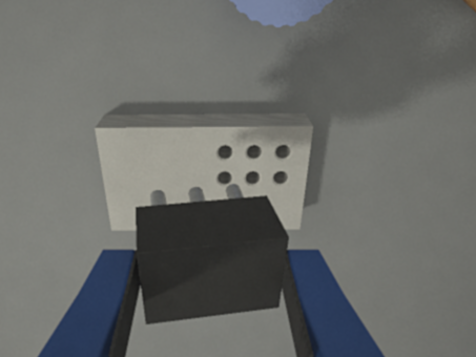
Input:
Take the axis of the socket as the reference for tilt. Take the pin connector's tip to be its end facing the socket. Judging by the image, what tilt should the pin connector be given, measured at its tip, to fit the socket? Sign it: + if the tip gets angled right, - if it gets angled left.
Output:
9°
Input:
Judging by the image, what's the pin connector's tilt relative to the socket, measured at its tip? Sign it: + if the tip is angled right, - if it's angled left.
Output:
-9°
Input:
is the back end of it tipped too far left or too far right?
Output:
right
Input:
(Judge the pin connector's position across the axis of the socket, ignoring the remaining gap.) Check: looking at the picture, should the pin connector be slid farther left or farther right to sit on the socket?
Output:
Farther right
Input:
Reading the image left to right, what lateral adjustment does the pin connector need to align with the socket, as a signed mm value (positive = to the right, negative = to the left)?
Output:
+22.4 mm
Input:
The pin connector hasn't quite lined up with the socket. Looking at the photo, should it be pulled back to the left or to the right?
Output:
It should be pulled back to the right.
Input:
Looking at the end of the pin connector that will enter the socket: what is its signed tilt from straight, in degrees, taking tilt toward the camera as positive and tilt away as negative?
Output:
4°
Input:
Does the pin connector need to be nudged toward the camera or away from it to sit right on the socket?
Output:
Away from it
